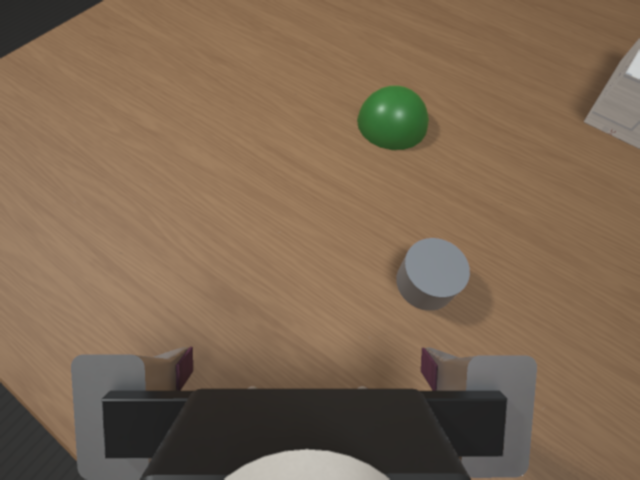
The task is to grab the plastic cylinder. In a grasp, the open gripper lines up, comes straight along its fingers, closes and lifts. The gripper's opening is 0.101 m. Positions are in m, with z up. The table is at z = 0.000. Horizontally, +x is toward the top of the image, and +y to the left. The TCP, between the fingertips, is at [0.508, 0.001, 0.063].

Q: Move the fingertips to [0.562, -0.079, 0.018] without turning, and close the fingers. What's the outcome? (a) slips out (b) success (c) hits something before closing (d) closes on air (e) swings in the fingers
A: b

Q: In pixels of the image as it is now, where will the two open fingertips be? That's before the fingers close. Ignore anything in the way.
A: [355, 283] and [516, 285]

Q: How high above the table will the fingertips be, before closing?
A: 0.018 m
